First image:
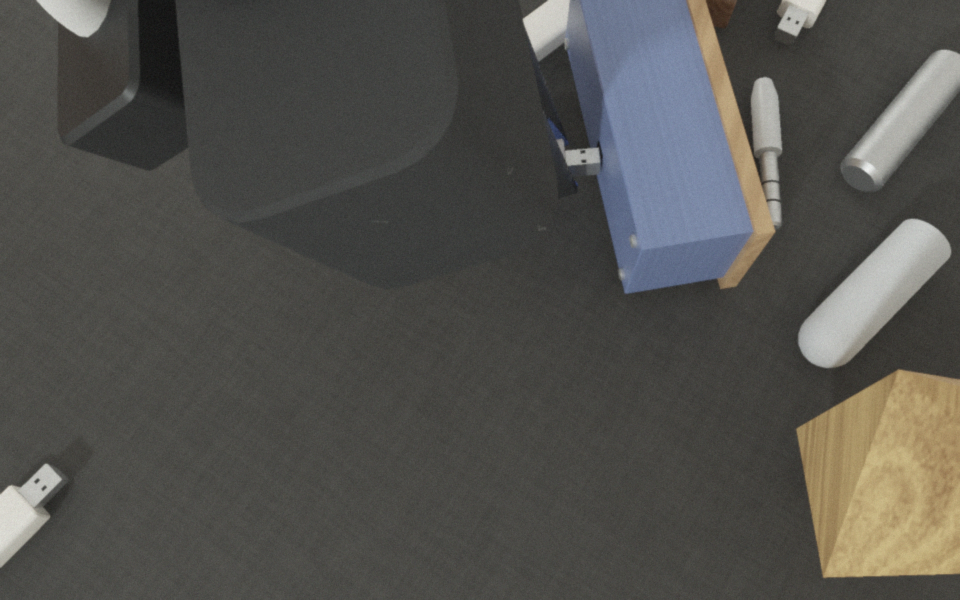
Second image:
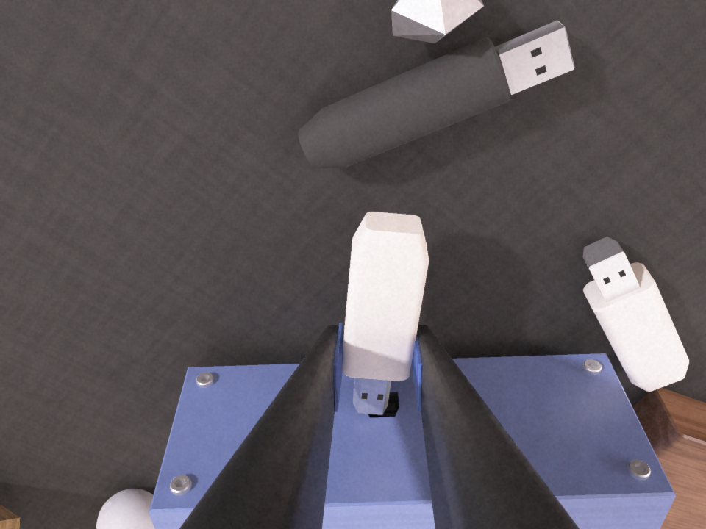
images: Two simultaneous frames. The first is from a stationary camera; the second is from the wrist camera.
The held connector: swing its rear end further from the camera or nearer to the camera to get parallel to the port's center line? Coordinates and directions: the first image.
Nearer
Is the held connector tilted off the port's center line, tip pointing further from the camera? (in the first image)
No
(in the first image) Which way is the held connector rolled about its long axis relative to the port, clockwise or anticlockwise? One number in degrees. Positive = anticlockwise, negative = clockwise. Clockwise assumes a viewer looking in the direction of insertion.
-3
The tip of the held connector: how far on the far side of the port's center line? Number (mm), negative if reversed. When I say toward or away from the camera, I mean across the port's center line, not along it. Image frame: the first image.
-1.3
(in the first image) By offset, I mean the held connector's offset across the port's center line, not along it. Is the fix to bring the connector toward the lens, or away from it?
Away from the lens, 1.3 mm.
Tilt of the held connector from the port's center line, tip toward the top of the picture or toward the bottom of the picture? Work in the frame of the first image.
Down
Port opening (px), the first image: (599, 152)
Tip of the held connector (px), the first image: (599, 159)
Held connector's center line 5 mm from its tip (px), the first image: (585, 160)
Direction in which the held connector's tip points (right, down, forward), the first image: [0.99, -0.09, -0.05]
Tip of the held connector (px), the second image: (370, 403)
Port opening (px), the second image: (381, 404)
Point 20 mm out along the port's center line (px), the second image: (381, 341)
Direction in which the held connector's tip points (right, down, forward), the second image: [-0.08, 0.84, 0.54]
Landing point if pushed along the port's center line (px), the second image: (370, 405)
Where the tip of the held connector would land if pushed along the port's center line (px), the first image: (601, 159)
